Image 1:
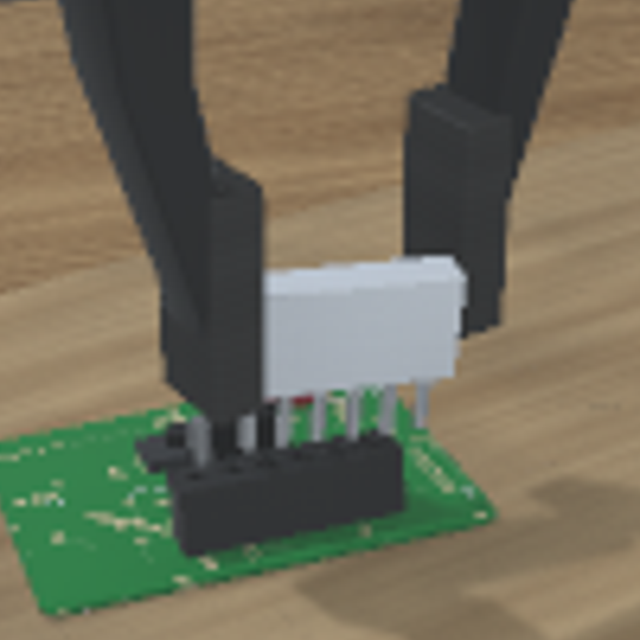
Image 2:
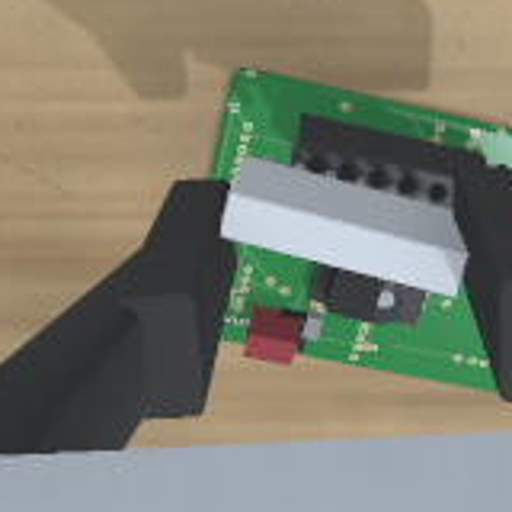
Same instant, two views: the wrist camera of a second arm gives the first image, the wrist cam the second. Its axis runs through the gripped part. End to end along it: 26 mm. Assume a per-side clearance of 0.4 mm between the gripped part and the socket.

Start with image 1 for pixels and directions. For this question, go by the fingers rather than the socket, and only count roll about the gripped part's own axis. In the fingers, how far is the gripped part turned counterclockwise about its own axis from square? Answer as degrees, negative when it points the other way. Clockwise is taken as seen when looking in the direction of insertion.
-18
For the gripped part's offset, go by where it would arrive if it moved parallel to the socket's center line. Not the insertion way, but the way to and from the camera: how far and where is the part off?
2.8 mm too far from the camera
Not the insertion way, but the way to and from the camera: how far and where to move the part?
2.8 mm closer to the camera
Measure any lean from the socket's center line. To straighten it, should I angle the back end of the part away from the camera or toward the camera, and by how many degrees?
Away from the camera, 10 degrees
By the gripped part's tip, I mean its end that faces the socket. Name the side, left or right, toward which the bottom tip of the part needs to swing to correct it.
right
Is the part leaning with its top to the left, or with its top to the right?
Top to the right
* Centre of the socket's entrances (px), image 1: x=284, y=457
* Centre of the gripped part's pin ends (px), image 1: x=334, y=436
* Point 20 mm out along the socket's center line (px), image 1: x=273, y=325
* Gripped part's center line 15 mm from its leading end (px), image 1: x=341, y=346
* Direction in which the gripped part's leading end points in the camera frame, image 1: [-0.06, 0.77, 0.63]
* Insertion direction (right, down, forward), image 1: [0.07, 0.87, 0.49]
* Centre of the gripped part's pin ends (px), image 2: x=345, y=181
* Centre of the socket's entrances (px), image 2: x=392, y=182
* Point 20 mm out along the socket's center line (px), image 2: x=401, y=257
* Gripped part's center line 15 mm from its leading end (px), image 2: x=344, y=214
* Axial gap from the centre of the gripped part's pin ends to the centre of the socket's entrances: 1.4 mm
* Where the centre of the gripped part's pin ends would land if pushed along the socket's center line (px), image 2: x=345, y=176
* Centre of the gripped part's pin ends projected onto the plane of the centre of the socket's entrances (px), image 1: x=334, y=444
